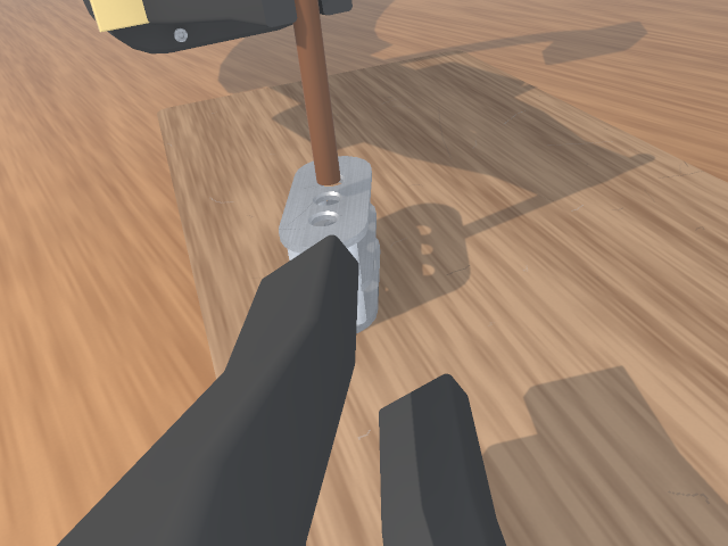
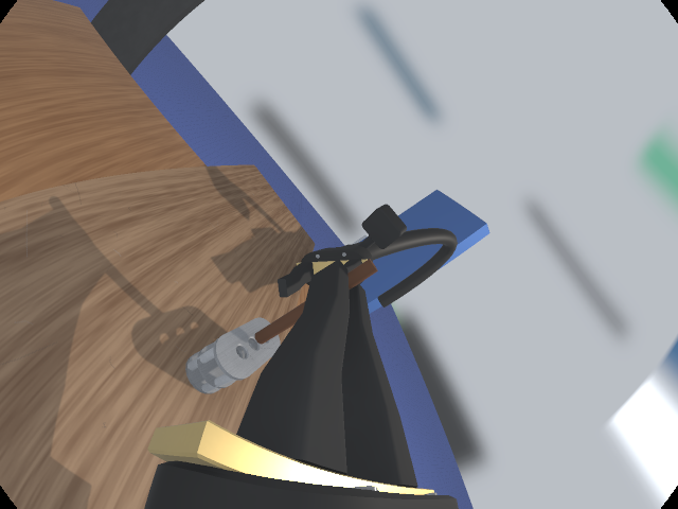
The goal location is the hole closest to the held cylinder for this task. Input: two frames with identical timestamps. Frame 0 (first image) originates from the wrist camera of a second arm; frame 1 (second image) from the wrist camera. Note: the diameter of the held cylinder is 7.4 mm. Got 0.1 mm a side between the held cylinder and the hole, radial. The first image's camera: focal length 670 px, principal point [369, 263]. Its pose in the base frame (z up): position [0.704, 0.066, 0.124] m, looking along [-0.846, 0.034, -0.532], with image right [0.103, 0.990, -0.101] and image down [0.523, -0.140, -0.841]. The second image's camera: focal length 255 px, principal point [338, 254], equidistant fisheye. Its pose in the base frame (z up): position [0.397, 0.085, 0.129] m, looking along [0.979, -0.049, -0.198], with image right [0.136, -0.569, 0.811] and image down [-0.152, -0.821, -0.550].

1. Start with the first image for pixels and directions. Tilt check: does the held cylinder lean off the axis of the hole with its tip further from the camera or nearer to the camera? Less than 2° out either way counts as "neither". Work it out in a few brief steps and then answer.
If it were straight, the held cylinder would be seen about 65° from end-on
It's seen about 64° from end-on
Its back end leans 65 - 64 = 1° nearer to the camera, so its tip points further from the camera
Answer: neither

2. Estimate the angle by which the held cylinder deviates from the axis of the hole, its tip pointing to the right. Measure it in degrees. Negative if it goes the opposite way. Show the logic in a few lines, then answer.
Tip at [328, 180]
50 mm back along its center line: [305, 9]
If it were straight, that would be at [303, 8]
The difference has a component of 1.2 px to the right
At about 3.79 px/mm, that's 1.2 / 3.79 = 0.3 mm
Its back end leans asin(0.3 / 50) = 0° that way
Answer: 0

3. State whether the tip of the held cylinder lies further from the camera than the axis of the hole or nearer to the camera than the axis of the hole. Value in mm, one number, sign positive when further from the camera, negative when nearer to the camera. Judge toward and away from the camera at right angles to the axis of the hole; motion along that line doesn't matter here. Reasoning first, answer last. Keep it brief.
The first image: tip at [328, 180], hole at [327, 198]
The second image: tip at [259, 338], hole at [254, 343]
Let g be the gap along the axis, d the offset away from the first image's camera, and s the offset to the right in the first image
s ≈ 1.2 mm
In the first image it looks 5.5 mm out along the axis: 0.9 g + 0.44 d = 5.5
In the second image it looks 4.2 mm out along the axis: 0.79 g - 0.61 d - 0.12 s = 4.2
Solving: g = 5.9 mm, d = 0.5 mm
Answer: 0.5

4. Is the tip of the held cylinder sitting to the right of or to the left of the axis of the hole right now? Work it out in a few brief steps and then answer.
Tip at [328, 180], hole at [327, 198]
Gap along the axis ≈ 5.9 mm
Pushed straight in, it lands at [331, 197]
Its miss has a component of 3.7 px to the right
Scale that way ≈ 3.25 px/mm
Offset = 3.7 / 3.25 = 1.1 mm
Answer: right
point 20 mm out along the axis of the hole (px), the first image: [318, 137]
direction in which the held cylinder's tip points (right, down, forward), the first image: [0.09, 0.83, 0.55]
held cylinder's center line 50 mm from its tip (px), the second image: [328, 294]
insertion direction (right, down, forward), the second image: [-0.81, 0.55, 0.20]
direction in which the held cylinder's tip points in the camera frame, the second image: [-0.81, 0.56, 0.18]
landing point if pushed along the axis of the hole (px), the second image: [252, 342]
